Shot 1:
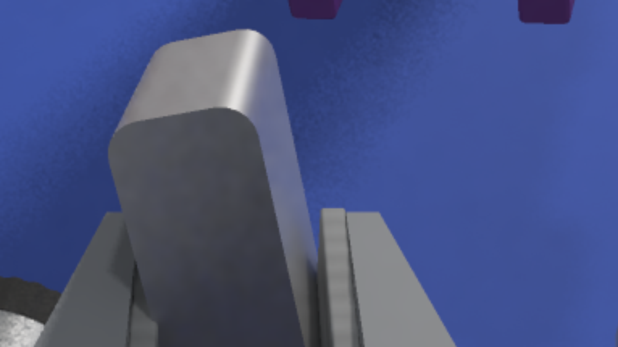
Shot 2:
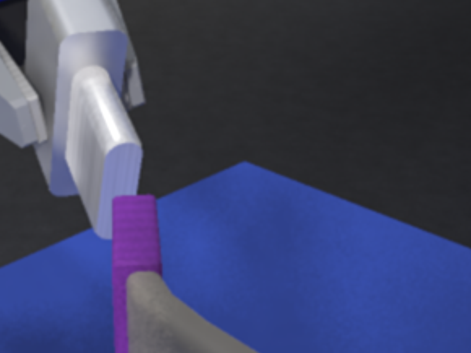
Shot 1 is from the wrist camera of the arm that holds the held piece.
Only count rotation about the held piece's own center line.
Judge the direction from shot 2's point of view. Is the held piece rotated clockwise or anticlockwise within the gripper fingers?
clockwise
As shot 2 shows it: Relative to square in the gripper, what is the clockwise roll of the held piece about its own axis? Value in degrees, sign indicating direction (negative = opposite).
12.3
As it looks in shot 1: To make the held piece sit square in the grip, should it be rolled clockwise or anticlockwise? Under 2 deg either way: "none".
clockwise
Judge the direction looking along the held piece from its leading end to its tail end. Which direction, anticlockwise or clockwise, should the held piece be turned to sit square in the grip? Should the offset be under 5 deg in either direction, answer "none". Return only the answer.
anticlockwise
